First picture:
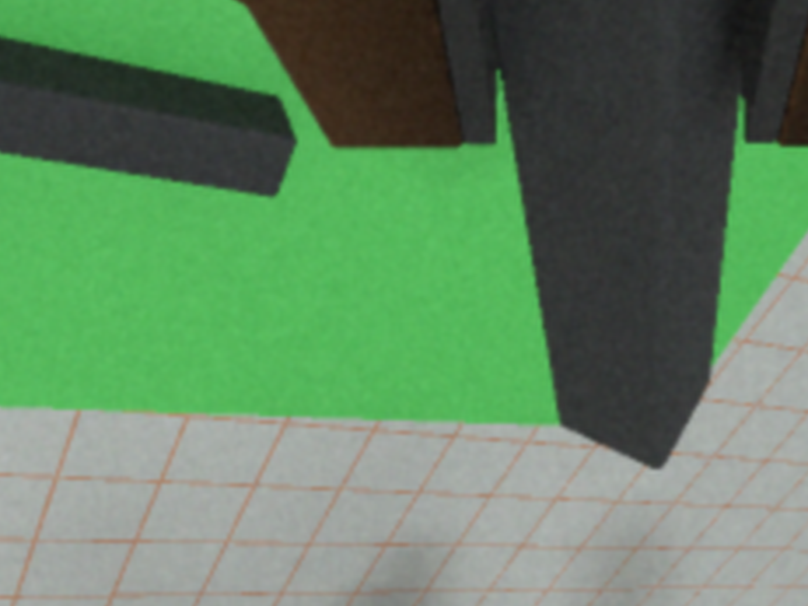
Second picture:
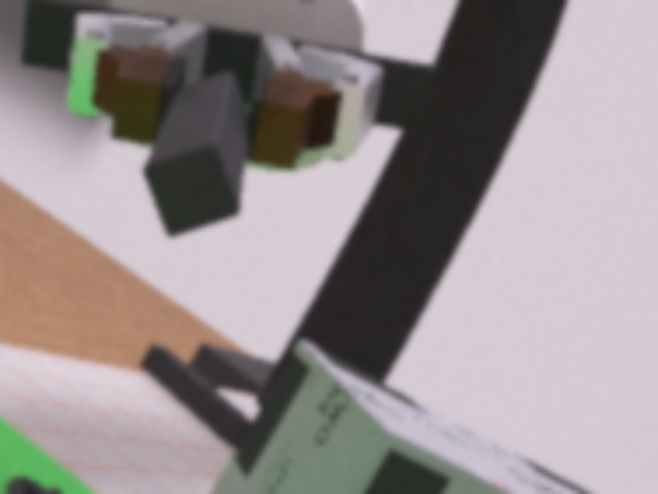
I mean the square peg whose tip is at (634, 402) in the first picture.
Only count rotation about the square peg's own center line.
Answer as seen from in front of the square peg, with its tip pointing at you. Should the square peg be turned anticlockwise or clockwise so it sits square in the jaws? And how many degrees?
28° clockwise

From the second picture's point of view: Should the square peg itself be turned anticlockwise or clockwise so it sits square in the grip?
clockwise

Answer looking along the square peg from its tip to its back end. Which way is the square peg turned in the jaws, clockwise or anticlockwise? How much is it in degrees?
28° anticlockwise
